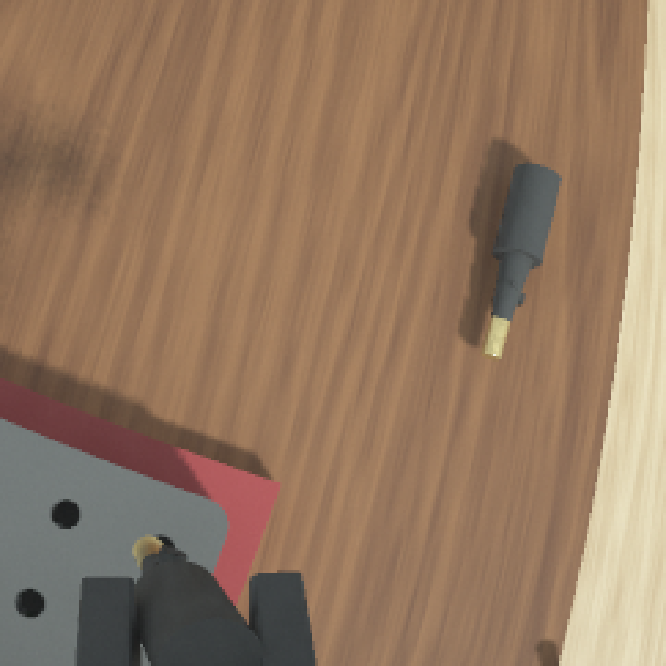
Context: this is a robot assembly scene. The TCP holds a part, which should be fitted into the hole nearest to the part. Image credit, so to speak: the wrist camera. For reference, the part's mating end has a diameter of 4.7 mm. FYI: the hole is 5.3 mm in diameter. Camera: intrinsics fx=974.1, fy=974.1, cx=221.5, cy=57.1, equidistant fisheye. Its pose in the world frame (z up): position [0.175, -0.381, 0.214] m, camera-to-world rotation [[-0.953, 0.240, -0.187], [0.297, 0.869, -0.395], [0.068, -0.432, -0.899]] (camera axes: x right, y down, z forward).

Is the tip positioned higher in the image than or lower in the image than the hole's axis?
Higher
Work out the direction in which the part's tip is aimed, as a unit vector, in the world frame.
[0.08, -0.27, -0.96]
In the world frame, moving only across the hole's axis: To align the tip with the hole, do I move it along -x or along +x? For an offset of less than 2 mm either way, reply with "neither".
neither
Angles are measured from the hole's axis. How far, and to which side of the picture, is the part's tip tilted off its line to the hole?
8.8° to the left
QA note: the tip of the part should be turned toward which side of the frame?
Right
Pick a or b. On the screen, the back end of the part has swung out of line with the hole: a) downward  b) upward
a
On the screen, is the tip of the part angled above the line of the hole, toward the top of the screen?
Yes
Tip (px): (148, 550)
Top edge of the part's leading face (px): (148, 535)
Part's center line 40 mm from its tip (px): (200, 648)
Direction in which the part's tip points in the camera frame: [-0.22, 0.20, 0.96]
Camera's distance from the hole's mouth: 19.0 cm
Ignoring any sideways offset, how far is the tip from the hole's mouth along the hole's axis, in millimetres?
Hard to tell when looking along the axis: roughly 31 to 51 mm. A side view would help.
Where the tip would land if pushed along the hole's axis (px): (149, 538)
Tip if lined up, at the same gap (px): (161, 564)
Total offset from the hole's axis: 3.0 mm
